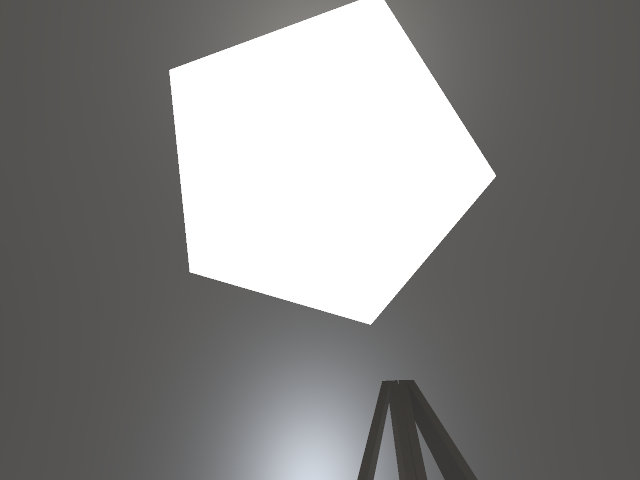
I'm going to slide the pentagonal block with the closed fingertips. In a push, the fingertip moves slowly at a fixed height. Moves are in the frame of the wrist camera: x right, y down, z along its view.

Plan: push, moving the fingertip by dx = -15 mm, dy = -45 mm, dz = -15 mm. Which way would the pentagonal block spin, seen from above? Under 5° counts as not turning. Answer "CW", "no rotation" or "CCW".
no rotation

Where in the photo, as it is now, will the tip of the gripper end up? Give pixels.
(326, 167)

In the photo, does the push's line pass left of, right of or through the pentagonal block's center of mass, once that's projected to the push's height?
Through it
